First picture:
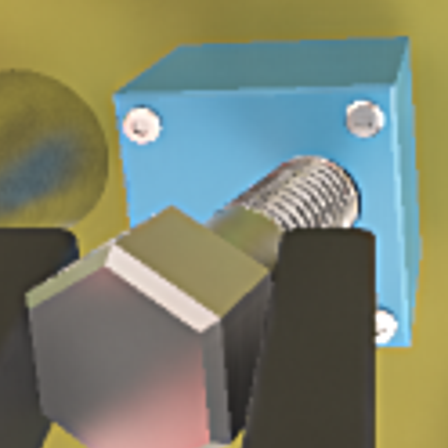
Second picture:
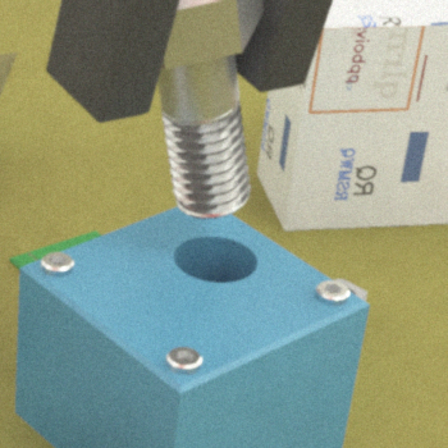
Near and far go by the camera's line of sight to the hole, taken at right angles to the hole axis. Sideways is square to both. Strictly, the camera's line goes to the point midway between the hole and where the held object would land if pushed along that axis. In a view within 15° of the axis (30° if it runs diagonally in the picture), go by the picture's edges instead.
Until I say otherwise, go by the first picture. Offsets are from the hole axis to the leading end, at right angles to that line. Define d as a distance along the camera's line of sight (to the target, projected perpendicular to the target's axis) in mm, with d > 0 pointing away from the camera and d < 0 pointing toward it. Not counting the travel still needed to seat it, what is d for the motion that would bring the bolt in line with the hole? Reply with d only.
6
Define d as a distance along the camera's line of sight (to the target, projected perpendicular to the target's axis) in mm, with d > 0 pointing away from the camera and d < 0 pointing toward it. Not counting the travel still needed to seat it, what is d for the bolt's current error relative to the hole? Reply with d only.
-6
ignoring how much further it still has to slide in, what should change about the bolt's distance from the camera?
make it farther
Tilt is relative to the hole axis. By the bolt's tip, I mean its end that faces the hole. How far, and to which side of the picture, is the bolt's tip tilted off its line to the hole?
13.1° to the right
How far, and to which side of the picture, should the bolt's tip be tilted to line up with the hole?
13.1° to the left
